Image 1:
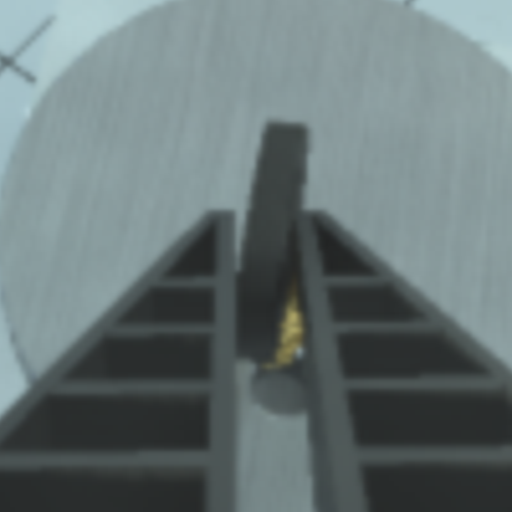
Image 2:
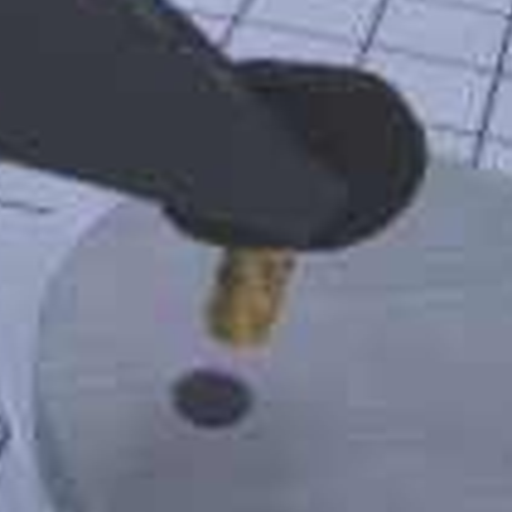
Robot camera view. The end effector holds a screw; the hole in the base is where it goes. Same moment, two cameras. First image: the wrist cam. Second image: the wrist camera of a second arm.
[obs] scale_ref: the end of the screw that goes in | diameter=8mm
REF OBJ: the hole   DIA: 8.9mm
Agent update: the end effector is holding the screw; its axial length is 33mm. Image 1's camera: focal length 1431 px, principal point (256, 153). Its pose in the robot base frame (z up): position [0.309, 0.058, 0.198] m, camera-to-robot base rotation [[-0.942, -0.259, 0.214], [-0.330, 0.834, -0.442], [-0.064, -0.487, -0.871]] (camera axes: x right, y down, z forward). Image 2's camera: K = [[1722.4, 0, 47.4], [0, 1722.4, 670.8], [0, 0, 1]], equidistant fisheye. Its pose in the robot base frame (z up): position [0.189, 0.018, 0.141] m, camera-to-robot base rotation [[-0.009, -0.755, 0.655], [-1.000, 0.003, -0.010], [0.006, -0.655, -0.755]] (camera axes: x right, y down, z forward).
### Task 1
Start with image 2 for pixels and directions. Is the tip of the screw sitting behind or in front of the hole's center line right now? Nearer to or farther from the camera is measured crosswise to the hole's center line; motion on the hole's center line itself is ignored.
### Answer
Behind

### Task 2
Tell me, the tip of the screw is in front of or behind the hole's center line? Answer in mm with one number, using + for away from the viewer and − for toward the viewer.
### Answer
3.6

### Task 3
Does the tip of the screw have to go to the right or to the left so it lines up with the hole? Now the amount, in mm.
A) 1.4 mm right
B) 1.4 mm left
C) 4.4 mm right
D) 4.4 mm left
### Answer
B

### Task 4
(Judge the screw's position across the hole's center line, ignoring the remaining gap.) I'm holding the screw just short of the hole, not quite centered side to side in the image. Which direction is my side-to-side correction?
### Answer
Leftward.

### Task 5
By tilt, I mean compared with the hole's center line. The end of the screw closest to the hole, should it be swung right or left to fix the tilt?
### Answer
It should be swung right.

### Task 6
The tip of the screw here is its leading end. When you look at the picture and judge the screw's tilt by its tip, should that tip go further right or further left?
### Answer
The tip should go further right.

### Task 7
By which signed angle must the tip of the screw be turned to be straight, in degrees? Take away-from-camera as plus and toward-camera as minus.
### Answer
+8.7°

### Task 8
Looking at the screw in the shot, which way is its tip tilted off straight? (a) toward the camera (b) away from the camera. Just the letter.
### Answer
a
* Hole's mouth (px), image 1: (283, 383)
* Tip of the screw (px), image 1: (270, 340)
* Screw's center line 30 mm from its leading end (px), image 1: (272, 203)
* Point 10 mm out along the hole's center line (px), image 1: (291, 357)
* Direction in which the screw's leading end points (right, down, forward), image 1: [0.00, 0.62, 0.79]
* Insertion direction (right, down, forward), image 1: [-0.07, 0.47, 0.88]
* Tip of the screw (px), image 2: (235, 327)
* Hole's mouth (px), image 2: (211, 396)
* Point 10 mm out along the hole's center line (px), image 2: (221, 334)
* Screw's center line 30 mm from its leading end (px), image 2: (306, 100)
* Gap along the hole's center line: 7.9 mm
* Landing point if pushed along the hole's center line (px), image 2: (227, 375)
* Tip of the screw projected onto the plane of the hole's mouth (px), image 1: (265, 361)

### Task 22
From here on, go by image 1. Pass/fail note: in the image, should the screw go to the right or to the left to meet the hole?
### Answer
To the right

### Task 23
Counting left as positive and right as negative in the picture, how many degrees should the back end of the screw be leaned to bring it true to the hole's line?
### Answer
-6.4°

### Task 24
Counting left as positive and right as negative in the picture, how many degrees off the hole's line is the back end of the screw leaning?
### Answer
6.4°
